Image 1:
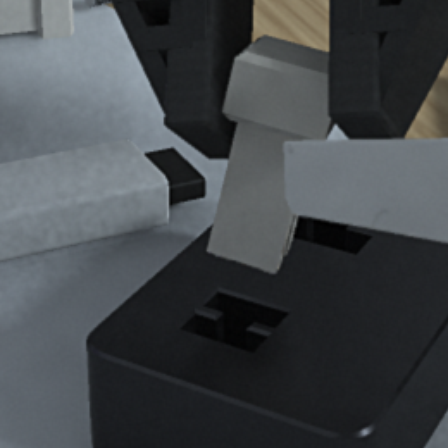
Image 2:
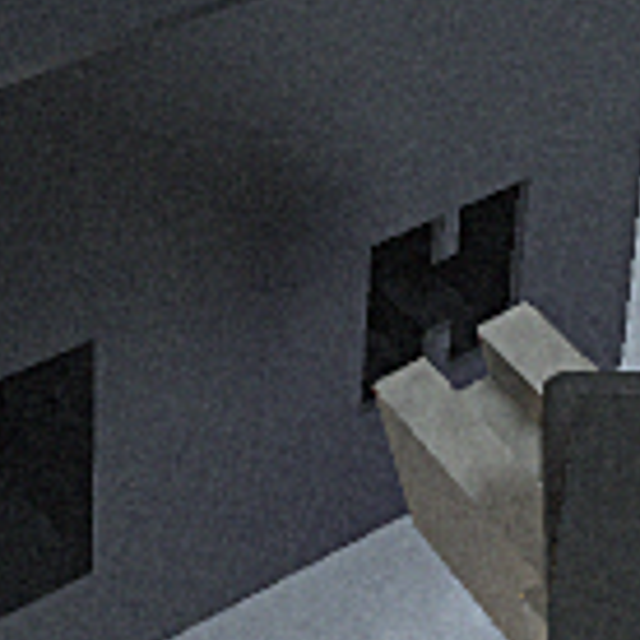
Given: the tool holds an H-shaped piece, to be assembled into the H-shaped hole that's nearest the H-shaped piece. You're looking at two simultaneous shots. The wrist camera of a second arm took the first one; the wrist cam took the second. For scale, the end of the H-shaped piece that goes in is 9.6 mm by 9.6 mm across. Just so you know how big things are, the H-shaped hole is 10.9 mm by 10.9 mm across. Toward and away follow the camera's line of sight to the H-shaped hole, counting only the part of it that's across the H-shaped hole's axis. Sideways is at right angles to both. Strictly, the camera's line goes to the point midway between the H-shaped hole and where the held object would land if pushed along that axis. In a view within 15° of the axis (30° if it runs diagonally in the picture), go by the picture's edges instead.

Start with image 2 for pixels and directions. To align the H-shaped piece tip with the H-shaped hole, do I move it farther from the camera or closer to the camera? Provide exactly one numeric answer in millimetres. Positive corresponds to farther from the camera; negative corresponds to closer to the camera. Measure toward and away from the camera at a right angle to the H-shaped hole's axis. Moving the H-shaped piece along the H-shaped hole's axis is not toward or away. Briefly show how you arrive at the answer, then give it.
Image 2: leading end at [466, 410], H-shaped hole at [445, 295]
Image 1: leading end at [248, 252], H-shaped hole at [234, 318]
Let g be the gap along the axis, d the offset away from image 2's camera, and s the offset downward in image 2
s ≈ 4.0 mm
In image 2 it looks 4.6 mm out along the axis: 0.81 g + 0.59 d - 0.01 s = 4.6
In image 1 it looks 1.8 mm across the axis (right is positive): -0.98 d - 0.21 s = 1.8
Solving: g = 7.7 mm, d = -2.7 mm
=> 2.7
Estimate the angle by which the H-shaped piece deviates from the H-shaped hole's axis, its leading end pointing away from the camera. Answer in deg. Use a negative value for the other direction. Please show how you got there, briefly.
Leading end at [466, 410]
10 mm back along its center line: [560, 511]
If it were straight, that would be at [590, 521]
The difference has a component of 24.6 px closer to the camera
At about 10.49 px/mm, that's 24.6 / 10.49 = 2.3 mm
Its tail end leans asin(2.3 / 10) = 13° that way, so its leading end points farther from the camera
=> 13
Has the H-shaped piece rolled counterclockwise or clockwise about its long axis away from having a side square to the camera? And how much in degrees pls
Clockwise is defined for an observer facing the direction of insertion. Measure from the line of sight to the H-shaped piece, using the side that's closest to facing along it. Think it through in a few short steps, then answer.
Across its leading end, its midline runs from [390, 453] to [541, 368]
Square to the camera, that would run from [403, 475] to [529, 345]
So it's rolled about 22° clockwise
=> 22 degrees clockwise
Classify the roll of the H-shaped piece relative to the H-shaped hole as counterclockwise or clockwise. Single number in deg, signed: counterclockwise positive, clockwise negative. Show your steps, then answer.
Across its leading end, its midline runs from [390, 453] to [541, 368]
Matched to the H-shaped hole, that would run from [387, 435] to [543, 386]
So it's rolled about 14° counterclockwise
=> 14
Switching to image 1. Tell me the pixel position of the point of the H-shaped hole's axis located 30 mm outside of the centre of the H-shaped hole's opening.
[235, 115]
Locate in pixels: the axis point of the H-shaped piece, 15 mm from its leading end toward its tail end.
[274, 150]
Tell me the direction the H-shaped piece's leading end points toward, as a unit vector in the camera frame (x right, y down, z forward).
[-0.20, 0.93, 0.30]
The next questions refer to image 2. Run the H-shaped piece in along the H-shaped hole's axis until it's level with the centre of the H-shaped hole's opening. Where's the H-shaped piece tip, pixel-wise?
[379, 332]
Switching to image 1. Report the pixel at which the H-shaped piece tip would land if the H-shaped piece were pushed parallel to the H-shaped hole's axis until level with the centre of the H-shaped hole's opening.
[247, 300]
